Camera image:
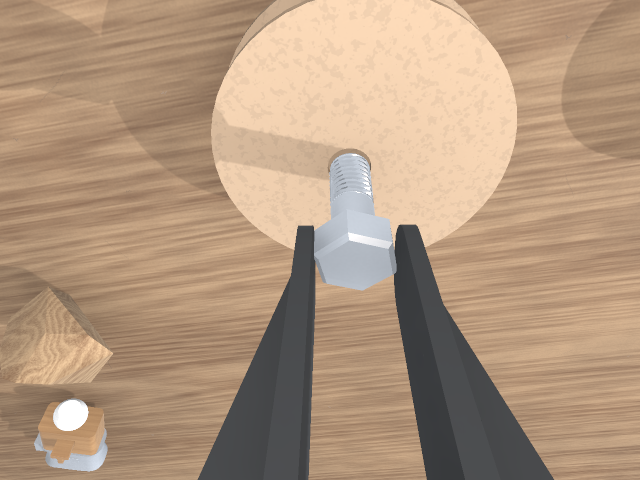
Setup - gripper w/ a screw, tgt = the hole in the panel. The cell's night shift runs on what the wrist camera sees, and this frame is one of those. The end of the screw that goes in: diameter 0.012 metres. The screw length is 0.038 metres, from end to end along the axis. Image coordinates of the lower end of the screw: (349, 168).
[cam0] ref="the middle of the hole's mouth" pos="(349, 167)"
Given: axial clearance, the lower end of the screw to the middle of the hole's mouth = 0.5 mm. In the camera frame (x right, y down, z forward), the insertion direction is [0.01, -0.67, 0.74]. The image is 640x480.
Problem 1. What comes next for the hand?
Swing the screw's rear end 5 degrees toward the viewer, pivoting on its tip. Then push it straight in.
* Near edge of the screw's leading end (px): (348, 152)
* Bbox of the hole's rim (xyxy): [327, 148, 371, 185]
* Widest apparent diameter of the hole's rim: 44 px
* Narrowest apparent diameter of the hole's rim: 37 px
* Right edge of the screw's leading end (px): (369, 167)
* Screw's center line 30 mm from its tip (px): (354, 242)
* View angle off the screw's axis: 38 degrees
